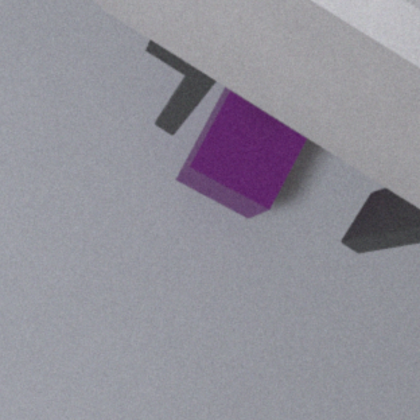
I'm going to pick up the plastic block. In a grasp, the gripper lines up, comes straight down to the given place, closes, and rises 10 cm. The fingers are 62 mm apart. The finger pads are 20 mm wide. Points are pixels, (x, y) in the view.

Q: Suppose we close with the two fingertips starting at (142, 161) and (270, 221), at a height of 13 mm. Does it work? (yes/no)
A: yes
